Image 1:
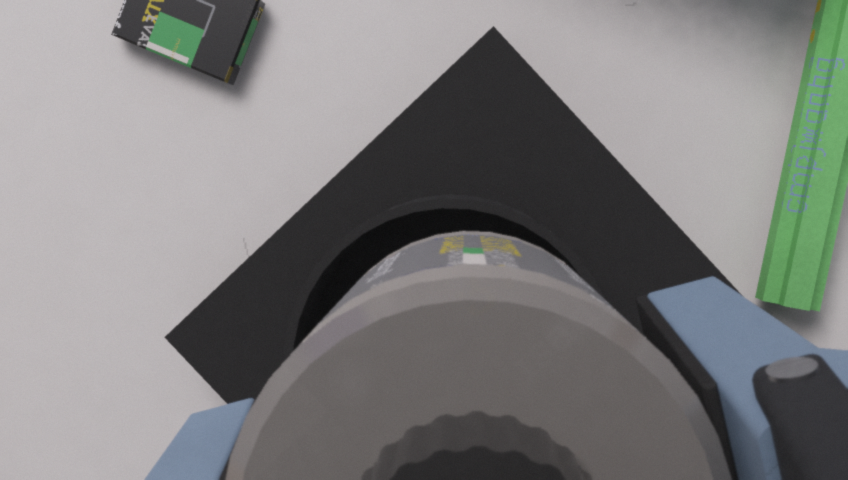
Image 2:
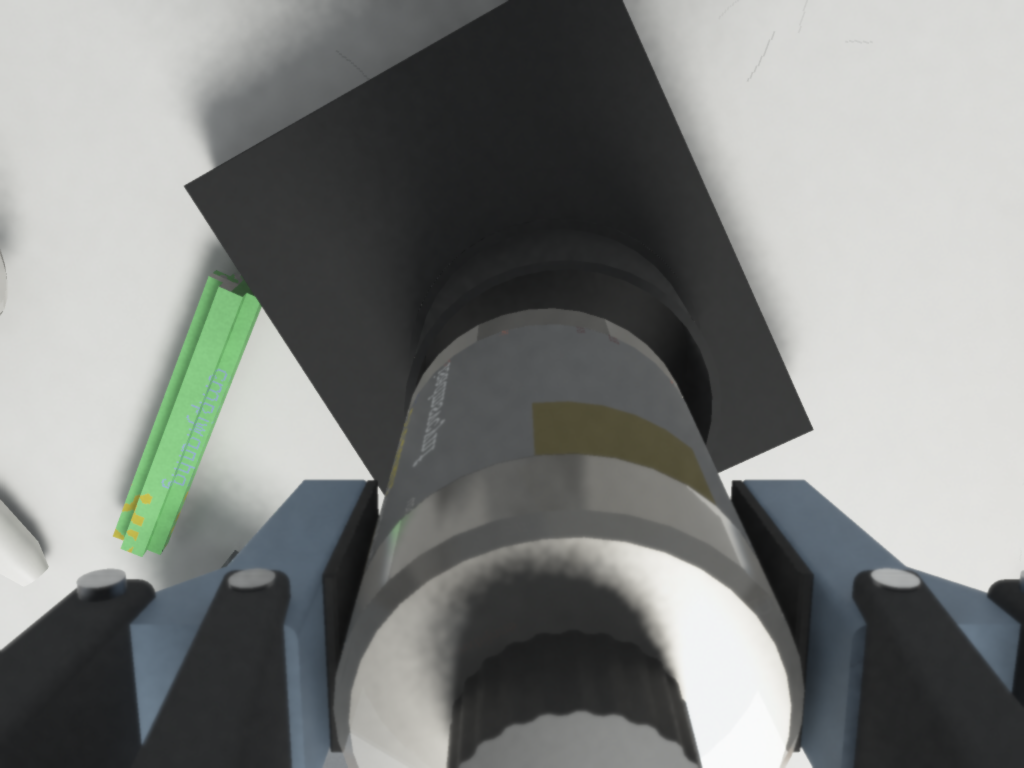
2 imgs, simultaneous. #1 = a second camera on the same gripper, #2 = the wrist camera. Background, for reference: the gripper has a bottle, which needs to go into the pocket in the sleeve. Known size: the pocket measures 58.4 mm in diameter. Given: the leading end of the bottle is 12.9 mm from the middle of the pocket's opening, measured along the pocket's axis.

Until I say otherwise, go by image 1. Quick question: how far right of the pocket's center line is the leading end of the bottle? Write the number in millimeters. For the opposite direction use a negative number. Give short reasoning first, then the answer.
Leading end at (470, 379), pocket at (450, 366)
Gap along the axis ≈ 12.9 mm
Pushed straight in, it lands at (470, 364)
Its miss has a component of 20.3 px right
Scale that way ≈ 5.44 px/mm
Offset = 20.3 / 5.44 = 3.7 mm
Final answer: 3.7
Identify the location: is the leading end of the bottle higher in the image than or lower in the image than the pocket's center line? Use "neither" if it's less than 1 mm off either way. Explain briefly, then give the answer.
Leading end at (470, 379), pocket at (450, 366)
Gap along the axis ≈ 12.9 mm
Pushed straight in, it lands at (470, 364)
Its miss has a component of 2.1 px up in the image
Scale that way ≈ 5.37 px/mm
Offset = 2.1 / 5.37 = 0.4 mm
Final answer: neither
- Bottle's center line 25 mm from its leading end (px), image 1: (472, 415)
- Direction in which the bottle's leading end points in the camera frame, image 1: [0.04, -0.07, 1.00]
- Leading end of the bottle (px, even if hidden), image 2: (545, 440)
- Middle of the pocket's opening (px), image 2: (562, 415)
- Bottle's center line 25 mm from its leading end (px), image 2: (551, 507)
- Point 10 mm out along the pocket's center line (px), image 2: (565, 436)
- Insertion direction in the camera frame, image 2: [0.00, -0.36, 0.93]
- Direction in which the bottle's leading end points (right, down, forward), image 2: [0.00, -0.36, 0.93]
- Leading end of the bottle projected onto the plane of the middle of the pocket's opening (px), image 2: (543, 412)
